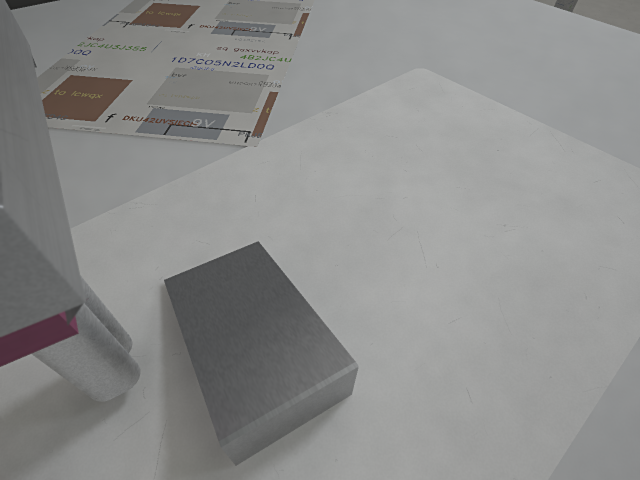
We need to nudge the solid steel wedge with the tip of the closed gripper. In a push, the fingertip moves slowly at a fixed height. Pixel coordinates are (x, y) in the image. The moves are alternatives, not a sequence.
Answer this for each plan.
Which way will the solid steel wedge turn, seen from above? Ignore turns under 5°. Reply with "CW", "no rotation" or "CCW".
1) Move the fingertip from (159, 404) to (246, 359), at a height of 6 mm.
no rotation
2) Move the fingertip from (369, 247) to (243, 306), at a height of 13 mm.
CCW
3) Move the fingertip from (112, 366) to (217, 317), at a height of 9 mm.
CW
